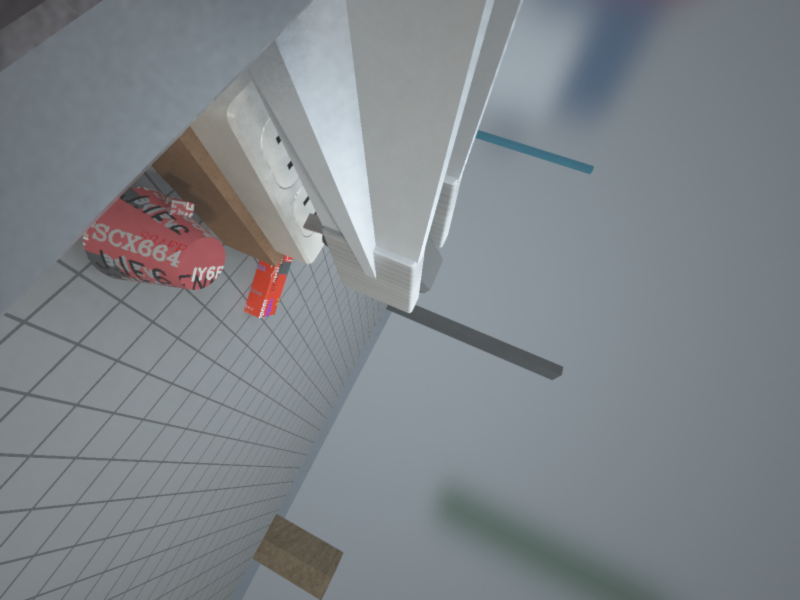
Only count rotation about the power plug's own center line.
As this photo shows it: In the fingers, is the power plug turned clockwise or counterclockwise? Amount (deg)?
counterclockwise, 13.6°
